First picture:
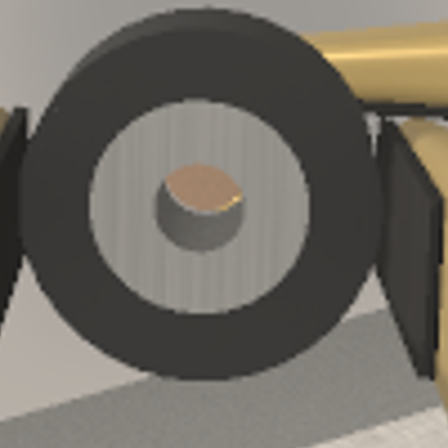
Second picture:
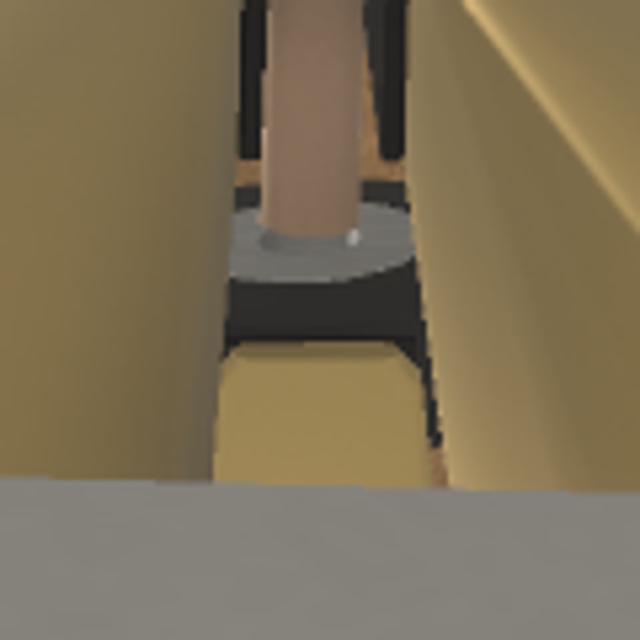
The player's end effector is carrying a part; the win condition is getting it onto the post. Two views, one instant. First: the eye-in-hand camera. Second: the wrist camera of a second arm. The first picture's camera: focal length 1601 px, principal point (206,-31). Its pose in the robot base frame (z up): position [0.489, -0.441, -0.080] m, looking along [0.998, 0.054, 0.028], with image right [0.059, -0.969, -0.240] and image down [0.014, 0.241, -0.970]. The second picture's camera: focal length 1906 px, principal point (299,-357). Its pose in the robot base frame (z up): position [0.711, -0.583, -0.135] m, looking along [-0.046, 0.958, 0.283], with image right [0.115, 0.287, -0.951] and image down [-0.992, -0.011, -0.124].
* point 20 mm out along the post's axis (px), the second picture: (302,452)
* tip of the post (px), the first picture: (205,170)
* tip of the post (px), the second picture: (309,221)
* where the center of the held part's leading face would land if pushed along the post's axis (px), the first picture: (206,170)
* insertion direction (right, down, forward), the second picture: [0.03, -1.00, -0.02]
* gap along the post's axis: 1 mm
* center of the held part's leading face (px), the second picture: (309,238)
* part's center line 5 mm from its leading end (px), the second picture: (312,296)
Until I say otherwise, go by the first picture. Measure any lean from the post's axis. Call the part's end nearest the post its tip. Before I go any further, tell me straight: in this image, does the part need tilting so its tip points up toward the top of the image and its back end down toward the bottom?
No
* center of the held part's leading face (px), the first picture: (205,173)
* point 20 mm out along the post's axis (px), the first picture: (197,213)
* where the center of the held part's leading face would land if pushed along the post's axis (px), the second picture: (309,221)
